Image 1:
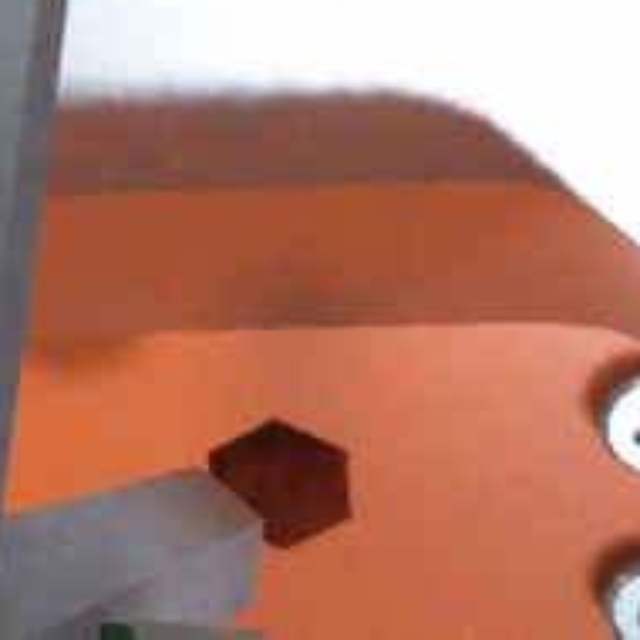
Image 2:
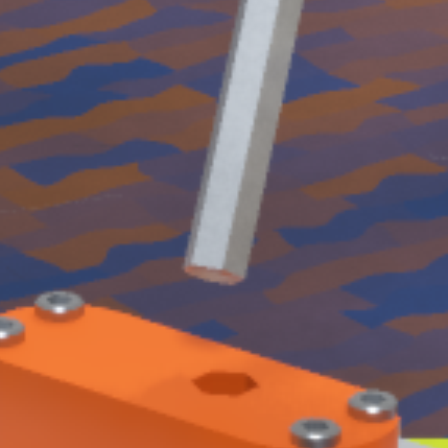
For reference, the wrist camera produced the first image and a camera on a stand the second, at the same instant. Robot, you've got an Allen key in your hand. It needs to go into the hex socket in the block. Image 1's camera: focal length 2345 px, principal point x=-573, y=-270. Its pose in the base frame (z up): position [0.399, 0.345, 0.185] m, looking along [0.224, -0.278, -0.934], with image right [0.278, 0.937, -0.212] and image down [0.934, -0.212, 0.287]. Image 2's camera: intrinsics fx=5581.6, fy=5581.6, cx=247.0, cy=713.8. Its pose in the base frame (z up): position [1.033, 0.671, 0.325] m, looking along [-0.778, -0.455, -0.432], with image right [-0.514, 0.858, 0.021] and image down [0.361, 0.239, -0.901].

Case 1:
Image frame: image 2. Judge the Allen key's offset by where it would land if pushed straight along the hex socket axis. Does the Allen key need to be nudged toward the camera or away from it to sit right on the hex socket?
Toward it
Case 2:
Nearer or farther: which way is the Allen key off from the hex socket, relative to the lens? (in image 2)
Farther
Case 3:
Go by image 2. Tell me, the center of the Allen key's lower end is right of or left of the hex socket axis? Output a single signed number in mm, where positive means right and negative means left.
-1.7
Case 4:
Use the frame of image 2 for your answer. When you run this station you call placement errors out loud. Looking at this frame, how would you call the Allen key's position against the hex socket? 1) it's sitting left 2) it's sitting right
1
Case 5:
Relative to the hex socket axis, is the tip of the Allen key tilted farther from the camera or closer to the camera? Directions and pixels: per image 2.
closer
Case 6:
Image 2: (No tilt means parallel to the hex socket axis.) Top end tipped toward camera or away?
away
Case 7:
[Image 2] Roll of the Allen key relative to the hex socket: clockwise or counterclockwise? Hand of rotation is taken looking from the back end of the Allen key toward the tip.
clockwise
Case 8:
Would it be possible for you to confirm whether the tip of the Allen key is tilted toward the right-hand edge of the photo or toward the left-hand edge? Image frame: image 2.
It is tilted toward the left-hand edge.
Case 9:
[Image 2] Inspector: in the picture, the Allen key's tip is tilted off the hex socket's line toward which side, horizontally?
Left
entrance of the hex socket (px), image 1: x=279, y=485
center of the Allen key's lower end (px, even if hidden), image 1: x=190, y=542
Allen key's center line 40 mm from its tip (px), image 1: x=41, y=612
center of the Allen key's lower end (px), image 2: x=213, y=277
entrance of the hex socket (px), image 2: x=224, y=383
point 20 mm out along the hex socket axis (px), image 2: x=227, y=231
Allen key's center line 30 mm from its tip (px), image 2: x=262, y=44
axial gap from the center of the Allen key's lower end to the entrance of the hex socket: 11.4 mm
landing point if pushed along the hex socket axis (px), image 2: x=211, y=362
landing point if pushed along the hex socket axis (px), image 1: x=172, y=420
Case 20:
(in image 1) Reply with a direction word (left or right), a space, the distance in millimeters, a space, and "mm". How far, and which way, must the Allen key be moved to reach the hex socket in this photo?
right 5.1 mm
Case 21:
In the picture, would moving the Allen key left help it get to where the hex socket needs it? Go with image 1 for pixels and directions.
No
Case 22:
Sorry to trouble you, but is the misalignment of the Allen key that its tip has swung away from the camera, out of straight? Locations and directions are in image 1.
Yes
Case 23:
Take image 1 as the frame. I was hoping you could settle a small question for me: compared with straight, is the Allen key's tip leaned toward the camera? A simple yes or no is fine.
No
